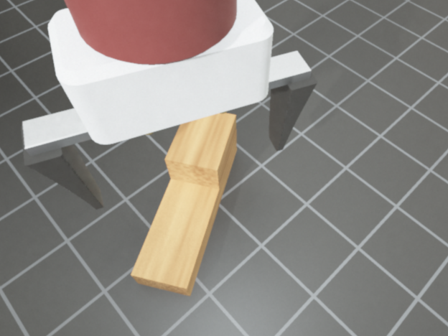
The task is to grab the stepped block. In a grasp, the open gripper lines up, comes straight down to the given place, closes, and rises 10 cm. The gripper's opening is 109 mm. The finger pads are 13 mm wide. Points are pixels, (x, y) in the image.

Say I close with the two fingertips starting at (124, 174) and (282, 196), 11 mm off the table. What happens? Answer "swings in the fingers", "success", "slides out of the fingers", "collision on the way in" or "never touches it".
success
